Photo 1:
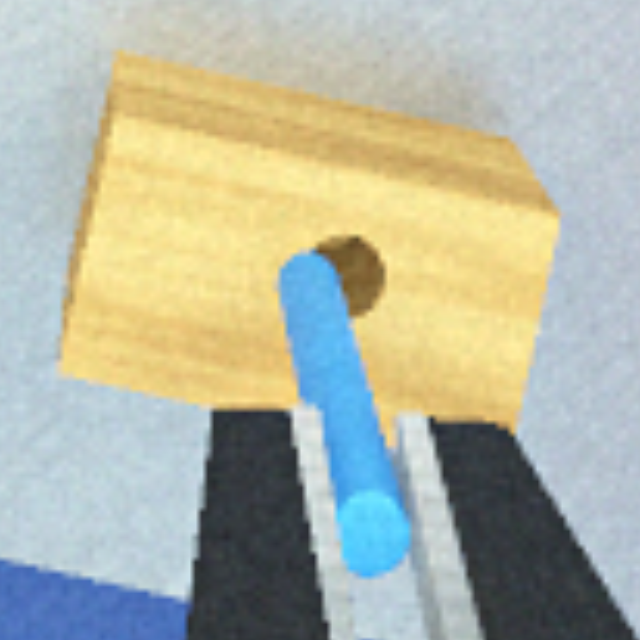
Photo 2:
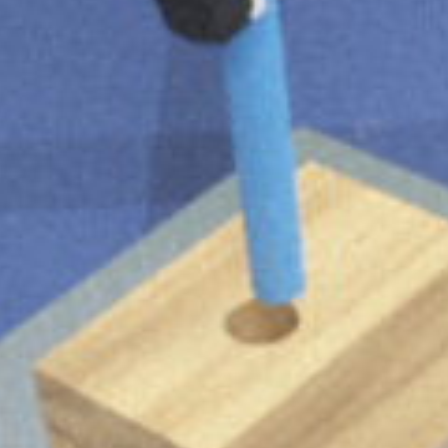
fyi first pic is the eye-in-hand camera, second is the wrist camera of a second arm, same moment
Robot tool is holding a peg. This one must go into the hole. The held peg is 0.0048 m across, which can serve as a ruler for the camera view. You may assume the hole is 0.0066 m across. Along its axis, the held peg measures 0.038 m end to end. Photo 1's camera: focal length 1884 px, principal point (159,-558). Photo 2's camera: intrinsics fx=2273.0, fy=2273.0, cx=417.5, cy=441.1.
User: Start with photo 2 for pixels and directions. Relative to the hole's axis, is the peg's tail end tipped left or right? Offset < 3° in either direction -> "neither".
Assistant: neither

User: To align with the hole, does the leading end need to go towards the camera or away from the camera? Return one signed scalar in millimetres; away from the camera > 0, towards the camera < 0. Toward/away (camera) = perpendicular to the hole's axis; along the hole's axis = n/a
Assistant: -2.5

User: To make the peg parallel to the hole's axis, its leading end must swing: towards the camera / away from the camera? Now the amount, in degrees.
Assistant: 0°
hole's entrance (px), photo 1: (344,277)
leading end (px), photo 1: (307,282)
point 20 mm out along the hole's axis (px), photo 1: (378,391)
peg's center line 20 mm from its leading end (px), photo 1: (336,398)
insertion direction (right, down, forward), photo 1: [-0.02, 0.05, 1.00]
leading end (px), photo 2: (278,288)
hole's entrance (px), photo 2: (261,321)
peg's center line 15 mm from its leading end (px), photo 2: (262,143)
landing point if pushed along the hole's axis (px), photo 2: (280,301)
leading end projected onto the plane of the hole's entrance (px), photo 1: (305,275)

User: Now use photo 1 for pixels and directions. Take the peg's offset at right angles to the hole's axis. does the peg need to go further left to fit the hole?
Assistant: no

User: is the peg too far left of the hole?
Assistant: yes
